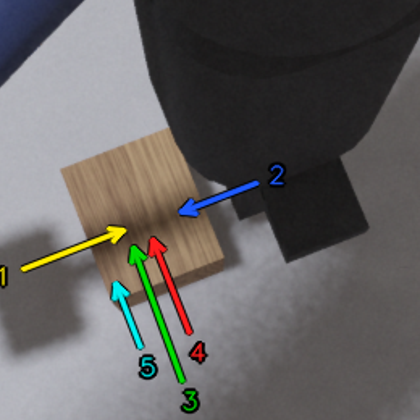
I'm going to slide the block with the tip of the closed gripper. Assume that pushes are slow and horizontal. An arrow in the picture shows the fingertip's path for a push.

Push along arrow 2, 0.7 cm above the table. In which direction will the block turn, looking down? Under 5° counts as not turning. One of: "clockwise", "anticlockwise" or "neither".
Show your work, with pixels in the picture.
The push goes from [256, 183] to [181, 212].
In the picture, it goes mostly left.
The center of mass is at [145, 222].
The push's line passes through the center of mass.
Pushing left, through the center of mass, slides it with almost no turn.
Answer: neither
